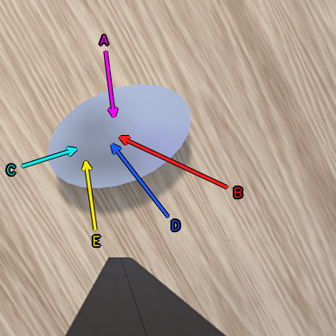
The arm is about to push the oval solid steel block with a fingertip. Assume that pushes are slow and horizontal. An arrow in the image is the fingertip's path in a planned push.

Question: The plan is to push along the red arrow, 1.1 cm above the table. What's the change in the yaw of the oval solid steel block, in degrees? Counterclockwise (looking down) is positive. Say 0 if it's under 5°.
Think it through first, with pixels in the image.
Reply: The push goes from (226, 187) to (120, 137).
In the image, it goes mostly left.
The center of mass is at (117, 136).
The push's line passes through the center of mass.
Pushing left, through the center of mass, slides it with almost no turn.
Answer: 0
